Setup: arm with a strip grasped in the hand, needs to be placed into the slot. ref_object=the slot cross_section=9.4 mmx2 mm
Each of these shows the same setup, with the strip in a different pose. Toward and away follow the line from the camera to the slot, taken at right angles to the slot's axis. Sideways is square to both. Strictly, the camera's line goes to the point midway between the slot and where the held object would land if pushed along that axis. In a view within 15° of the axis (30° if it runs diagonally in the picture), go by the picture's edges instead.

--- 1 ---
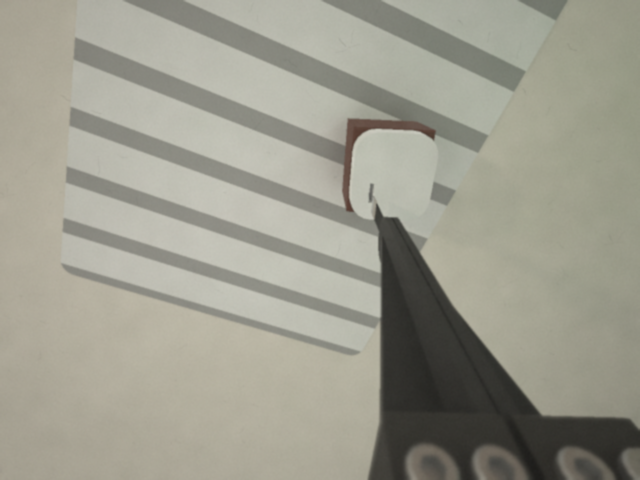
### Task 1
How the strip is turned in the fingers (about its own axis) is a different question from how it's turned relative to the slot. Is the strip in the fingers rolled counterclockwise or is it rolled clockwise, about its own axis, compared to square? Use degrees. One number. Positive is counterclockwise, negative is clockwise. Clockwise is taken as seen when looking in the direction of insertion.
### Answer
0
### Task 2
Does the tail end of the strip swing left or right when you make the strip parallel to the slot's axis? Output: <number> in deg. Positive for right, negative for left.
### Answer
0
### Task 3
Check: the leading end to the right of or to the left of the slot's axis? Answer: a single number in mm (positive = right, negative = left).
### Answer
-2

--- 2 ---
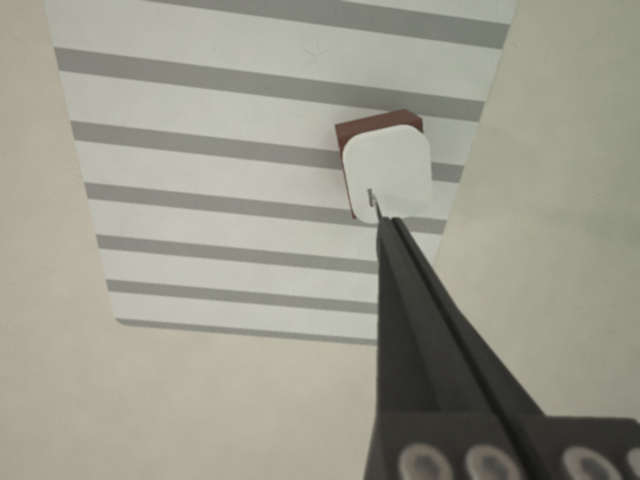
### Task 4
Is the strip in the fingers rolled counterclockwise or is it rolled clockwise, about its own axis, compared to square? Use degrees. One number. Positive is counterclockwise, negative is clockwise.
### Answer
12
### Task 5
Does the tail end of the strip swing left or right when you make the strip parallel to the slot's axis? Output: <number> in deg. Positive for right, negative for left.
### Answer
1
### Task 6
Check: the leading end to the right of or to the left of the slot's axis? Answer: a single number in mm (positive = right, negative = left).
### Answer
1

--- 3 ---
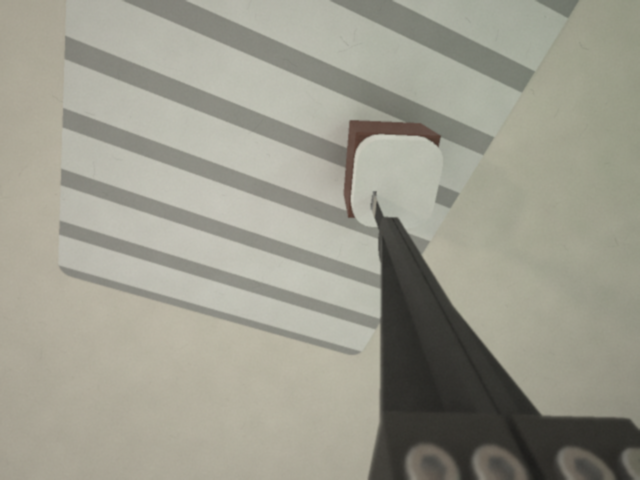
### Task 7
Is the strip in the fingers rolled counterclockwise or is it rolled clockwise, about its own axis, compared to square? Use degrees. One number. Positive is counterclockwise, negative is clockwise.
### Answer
0
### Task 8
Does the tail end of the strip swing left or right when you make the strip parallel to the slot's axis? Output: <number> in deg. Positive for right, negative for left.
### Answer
0
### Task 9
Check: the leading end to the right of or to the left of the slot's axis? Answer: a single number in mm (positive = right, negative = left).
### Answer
0

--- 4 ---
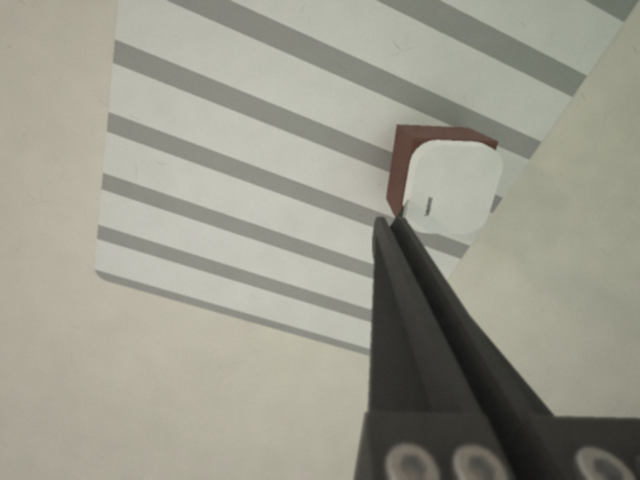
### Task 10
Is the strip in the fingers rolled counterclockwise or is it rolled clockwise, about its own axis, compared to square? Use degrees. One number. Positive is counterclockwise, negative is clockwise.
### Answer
0
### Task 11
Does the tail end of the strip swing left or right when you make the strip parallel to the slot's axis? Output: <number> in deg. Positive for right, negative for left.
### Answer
24
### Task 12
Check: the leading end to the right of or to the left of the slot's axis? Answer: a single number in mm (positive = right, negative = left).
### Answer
-10

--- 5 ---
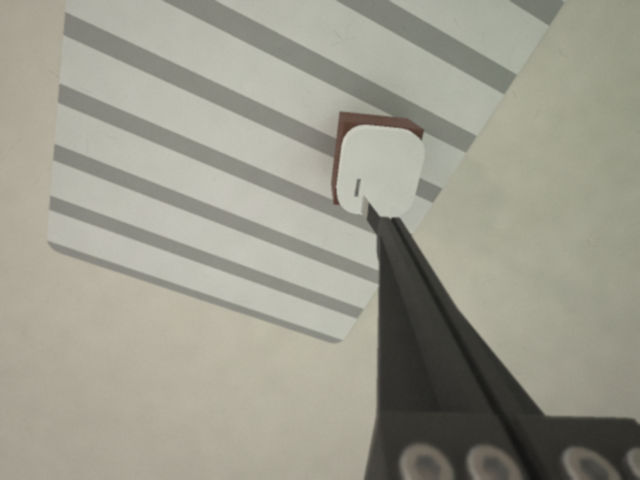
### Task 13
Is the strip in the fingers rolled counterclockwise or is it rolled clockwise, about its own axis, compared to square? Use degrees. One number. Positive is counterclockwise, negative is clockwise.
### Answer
-1
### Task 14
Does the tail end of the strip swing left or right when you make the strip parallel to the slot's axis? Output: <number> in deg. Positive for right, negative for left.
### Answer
-8
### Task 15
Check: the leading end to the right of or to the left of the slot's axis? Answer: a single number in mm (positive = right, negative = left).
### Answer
0

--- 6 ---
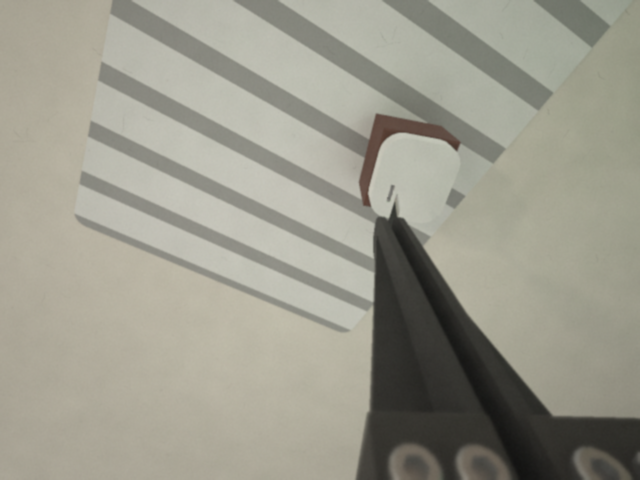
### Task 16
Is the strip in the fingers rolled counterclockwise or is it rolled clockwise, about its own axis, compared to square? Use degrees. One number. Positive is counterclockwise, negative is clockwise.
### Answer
16
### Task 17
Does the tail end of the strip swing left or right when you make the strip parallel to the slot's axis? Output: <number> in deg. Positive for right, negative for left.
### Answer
13
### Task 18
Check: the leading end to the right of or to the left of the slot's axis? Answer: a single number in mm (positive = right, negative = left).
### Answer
2

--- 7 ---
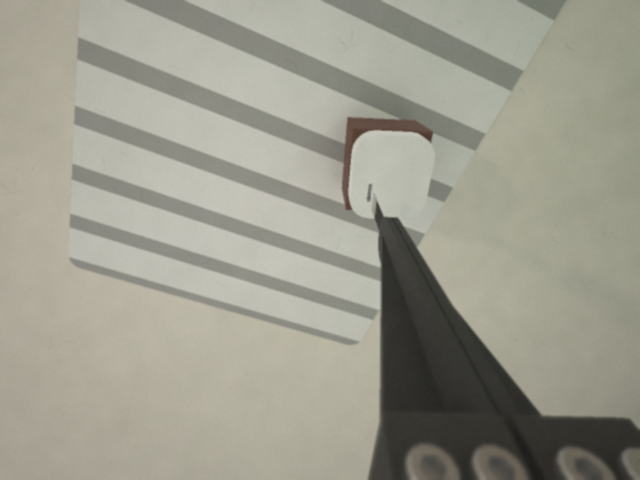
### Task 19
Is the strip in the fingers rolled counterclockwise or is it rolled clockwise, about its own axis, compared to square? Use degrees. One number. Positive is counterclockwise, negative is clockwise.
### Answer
0
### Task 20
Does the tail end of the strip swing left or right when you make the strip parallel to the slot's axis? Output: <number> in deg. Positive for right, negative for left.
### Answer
0
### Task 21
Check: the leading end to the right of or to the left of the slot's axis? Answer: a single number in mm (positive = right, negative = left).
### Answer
0

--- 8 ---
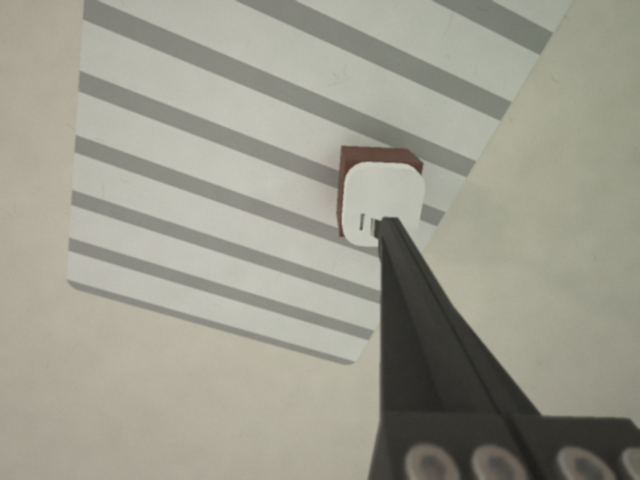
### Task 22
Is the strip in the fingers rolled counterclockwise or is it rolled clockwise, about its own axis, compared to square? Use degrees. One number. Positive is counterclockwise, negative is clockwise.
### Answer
0
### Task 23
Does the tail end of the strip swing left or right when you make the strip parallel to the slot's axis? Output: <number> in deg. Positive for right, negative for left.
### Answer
-7
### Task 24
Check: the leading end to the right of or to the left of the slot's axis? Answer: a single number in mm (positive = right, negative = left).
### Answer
4
